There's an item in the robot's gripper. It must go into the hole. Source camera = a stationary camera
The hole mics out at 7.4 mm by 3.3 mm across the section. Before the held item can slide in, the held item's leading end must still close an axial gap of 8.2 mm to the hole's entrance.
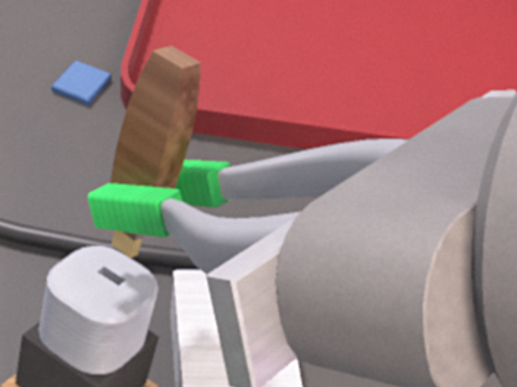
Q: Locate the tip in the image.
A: x=124, y=249
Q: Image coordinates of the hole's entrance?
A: x=111, y=276
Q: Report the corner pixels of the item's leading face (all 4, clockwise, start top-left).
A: x=111, y=244, x=118, y=241, x=137, y=255, x=129, y=258
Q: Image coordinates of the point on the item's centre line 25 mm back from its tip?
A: x=145, y=169
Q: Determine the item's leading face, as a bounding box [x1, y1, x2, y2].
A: [111, 241, 137, 258]
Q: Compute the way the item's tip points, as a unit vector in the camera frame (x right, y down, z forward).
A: [-0.19, 0.80, 0.57]
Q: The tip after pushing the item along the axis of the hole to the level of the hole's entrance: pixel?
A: x=118, y=273
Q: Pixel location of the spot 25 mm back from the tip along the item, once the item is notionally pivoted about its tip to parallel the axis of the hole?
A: x=142, y=171
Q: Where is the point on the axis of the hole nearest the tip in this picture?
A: x=116, y=252
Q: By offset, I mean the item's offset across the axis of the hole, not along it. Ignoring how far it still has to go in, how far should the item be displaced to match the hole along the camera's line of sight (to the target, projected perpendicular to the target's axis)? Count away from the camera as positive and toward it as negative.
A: -2 mm
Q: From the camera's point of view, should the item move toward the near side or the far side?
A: Toward the near side.
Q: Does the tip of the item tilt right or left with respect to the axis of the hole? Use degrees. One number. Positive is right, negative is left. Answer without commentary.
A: -1.9
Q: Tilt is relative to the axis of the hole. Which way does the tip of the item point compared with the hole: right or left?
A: Left
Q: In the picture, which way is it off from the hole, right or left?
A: right
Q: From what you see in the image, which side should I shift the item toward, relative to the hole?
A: The left
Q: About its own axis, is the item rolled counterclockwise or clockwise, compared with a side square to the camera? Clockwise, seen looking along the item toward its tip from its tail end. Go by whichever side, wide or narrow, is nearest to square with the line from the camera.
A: clockwise
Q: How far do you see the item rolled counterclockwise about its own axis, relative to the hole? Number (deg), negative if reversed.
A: -7.8
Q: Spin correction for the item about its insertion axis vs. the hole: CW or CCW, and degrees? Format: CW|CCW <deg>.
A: CCW 7.8
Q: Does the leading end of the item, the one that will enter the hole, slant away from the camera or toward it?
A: toward
